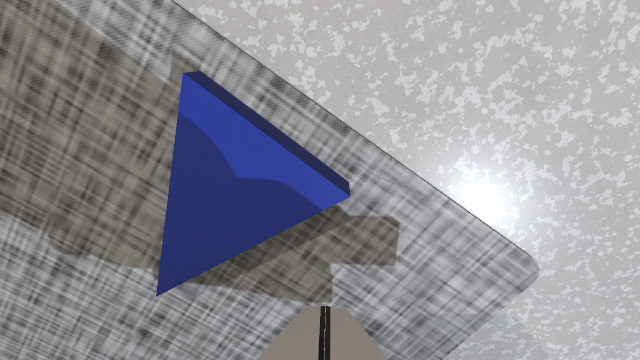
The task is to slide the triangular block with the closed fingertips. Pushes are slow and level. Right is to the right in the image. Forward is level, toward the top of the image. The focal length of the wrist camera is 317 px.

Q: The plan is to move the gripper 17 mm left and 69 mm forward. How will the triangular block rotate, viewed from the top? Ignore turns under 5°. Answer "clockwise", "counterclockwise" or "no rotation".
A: counterclockwise

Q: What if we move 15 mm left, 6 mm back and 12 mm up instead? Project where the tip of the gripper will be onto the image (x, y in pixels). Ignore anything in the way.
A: (281, 352)

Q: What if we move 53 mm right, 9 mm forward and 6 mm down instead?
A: (468, 287)

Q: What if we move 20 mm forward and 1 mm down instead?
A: (325, 267)

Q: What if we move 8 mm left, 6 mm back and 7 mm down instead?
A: (305, 312)
